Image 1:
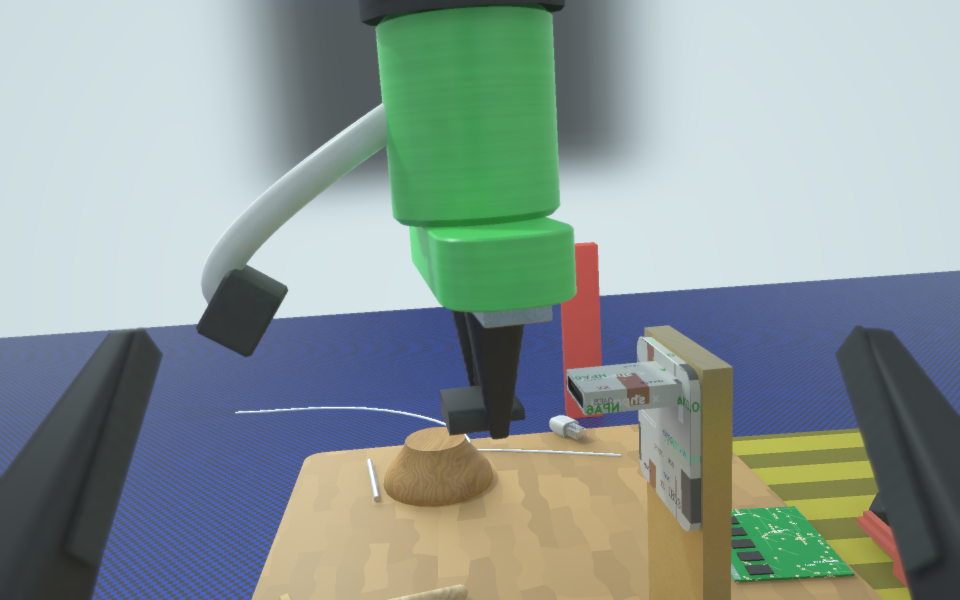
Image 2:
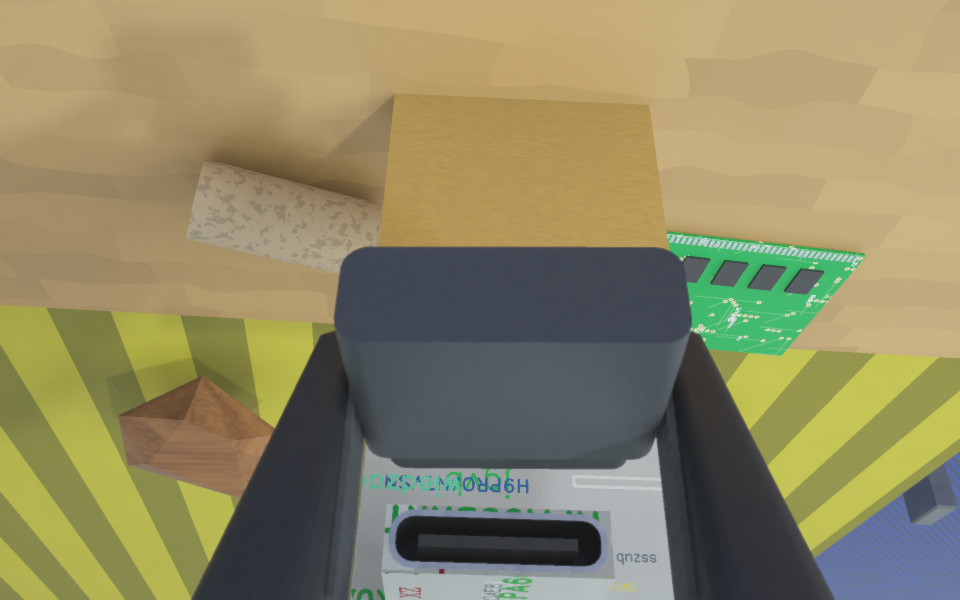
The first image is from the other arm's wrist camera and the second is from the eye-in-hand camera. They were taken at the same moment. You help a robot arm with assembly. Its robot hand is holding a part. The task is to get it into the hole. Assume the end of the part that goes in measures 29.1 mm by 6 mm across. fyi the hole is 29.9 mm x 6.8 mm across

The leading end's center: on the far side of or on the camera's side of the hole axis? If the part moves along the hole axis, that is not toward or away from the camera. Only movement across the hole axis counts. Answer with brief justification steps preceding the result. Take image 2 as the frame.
Image 2: leading end at (508, 446), hole at (498, 540)
Image 1: leading end at (517, 403), hole at (575, 391)
Let g be the gap along the axis, d the offset away from image 2's camera, and s the offset to the right in image 2
s ≈ -1.0 mm
In image 2 it looks 11.1 mm out along the axis: 0.34 g + 0.94 d + 0.01 s = 11.1
In image 1 it looks 25.5 mm out along the axis: 0.98 g + 0.1 d + 0.18 s = 25.5
Solving: g = 26.0 mm, d = 2.4 mm
Answer: Far side
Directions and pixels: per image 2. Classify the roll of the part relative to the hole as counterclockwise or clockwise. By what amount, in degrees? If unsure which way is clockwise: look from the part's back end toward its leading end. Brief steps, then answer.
Across its leading end, its midline runs from (389, 446) to (627, 447)
Matched to the hole, that would run from (389, 446) to (627, 447)
So it's rolled about 0°
Answer: 0°
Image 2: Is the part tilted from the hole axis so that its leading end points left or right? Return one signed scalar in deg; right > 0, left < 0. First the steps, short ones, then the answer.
Leading end at (508, 446)
30 mm back along its center line: (511, 308)
If it were straight, that would be at (531, 308)
The difference has a component of 19.8 px left
At about 10.68 px/mm, that's 19.8 / 10.68 = 1.9 mm
Its back end leans asin(1.9 / 30) = 4° that way, so its leading end points right
Answer: 4
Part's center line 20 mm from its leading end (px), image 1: (472, 408)
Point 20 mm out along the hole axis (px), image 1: (530, 395)
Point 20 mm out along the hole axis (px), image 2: (509, 486)
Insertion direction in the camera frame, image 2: [-0.05, 0.57, 0.82]
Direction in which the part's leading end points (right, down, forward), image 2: [0.02, 0.57, 0.82]
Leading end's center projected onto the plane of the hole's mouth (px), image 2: (495, 523)
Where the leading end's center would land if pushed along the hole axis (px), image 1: (575, 397)
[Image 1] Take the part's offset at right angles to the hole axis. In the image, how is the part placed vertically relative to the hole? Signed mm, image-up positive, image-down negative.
-2.6 mm
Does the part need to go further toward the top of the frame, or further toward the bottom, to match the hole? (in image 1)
Further toward the top
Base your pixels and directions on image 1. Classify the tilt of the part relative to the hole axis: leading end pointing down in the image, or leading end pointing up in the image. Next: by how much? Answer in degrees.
1° up
